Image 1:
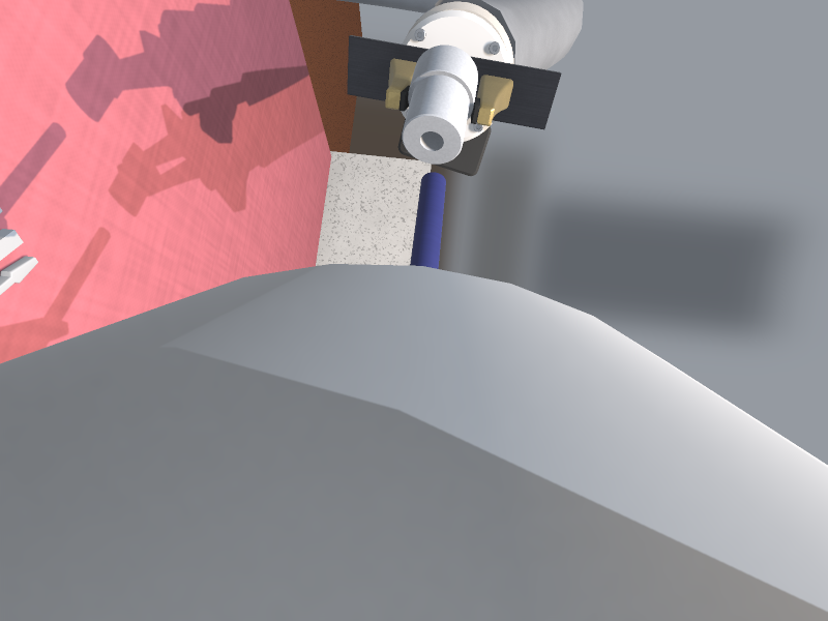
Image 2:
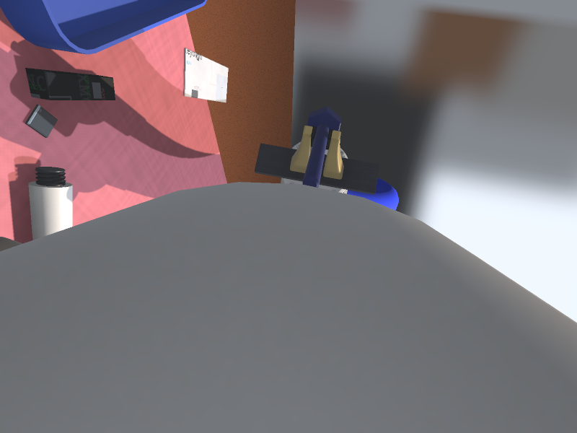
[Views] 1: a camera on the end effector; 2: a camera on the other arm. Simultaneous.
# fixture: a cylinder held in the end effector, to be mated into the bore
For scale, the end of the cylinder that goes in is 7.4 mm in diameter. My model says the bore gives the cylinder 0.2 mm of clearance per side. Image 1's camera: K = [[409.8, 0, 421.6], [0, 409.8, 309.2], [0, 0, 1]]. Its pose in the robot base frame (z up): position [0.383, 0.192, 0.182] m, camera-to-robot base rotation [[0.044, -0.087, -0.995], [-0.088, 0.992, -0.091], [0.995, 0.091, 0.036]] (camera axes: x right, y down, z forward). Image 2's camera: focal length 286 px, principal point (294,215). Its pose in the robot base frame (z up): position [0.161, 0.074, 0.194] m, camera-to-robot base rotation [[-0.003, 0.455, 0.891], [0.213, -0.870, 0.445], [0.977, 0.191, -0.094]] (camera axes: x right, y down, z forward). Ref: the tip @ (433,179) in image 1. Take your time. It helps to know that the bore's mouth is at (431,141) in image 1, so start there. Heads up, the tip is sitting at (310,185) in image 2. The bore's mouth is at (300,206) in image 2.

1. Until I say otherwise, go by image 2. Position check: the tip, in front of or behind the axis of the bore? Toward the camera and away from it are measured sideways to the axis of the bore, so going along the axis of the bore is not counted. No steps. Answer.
behind

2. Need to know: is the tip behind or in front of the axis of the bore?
behind

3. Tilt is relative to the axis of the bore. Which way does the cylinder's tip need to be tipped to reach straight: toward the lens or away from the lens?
Away from the lens, by 4°.

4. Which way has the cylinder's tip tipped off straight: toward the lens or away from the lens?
Toward the lens, by 4°.

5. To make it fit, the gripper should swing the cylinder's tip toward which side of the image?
Right

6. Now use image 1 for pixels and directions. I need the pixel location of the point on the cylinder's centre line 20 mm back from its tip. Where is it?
(428,231)

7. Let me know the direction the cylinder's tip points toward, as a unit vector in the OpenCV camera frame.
[0.09, -0.86, 0.50]

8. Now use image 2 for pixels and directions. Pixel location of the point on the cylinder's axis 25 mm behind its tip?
(316,159)

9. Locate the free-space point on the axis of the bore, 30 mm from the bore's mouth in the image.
(305,164)

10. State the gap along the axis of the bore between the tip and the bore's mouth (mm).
18.3 mm

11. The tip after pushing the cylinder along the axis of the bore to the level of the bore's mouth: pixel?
(307,213)

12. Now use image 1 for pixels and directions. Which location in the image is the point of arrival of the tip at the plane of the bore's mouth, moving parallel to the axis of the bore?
(442,136)

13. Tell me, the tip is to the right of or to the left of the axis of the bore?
right
